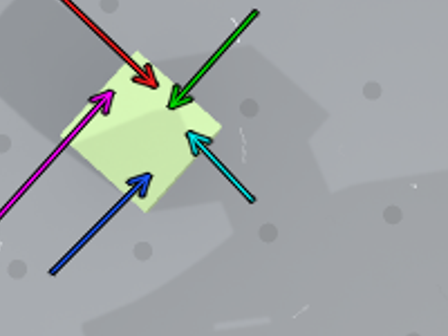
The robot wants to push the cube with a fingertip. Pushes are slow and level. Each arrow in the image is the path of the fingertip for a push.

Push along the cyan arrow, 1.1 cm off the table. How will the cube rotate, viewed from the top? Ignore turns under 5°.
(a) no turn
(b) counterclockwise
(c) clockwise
b
